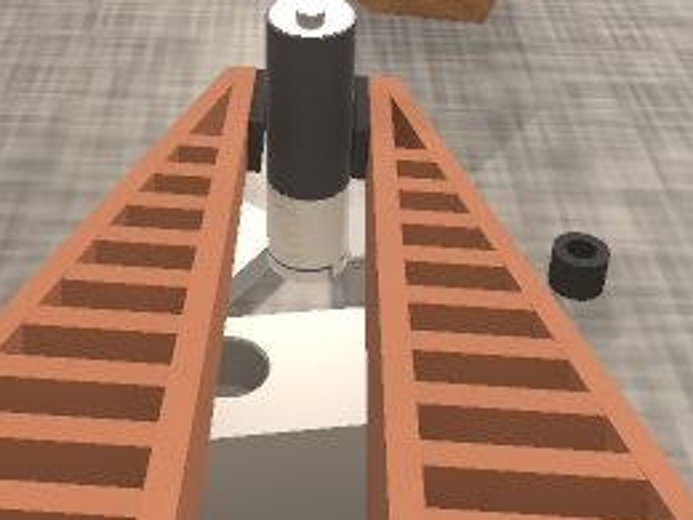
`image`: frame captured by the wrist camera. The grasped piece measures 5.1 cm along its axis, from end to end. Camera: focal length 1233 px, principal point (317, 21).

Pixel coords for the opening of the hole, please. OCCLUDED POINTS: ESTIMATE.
(226, 366)

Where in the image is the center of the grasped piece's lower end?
(307, 256)

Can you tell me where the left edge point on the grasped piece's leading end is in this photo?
(267, 256)

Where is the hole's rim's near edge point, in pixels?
(224, 395)

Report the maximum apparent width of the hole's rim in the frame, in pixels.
82

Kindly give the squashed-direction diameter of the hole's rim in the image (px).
57

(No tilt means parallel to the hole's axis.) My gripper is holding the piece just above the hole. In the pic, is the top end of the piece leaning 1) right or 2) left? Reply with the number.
2

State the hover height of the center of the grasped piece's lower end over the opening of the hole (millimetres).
35.0

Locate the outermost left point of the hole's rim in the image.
(185, 365)

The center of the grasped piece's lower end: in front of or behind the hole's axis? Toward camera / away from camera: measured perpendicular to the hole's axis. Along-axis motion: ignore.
in front

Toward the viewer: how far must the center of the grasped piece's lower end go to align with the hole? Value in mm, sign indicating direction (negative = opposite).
-10.1

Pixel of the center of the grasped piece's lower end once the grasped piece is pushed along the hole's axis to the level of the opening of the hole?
(300, 405)

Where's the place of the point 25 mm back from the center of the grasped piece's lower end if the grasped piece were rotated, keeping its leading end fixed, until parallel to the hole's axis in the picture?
(313, 136)

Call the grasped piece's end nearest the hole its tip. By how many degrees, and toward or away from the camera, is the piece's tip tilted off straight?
4 degrees, away from the camera.

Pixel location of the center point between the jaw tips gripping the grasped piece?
(311, 94)

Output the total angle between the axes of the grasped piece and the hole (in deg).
5
